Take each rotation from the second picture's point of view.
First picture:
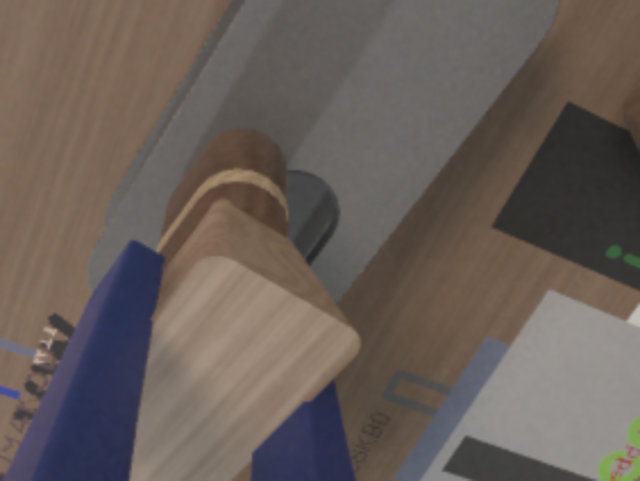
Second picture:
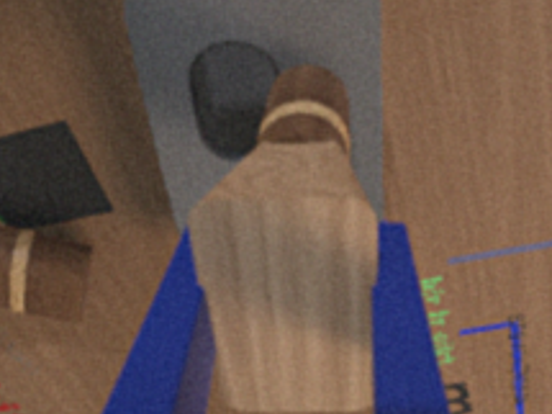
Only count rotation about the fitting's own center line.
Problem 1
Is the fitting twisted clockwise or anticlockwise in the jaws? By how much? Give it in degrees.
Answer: 0°
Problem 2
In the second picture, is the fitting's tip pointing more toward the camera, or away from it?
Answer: Away
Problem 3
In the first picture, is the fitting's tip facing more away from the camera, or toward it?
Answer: Away
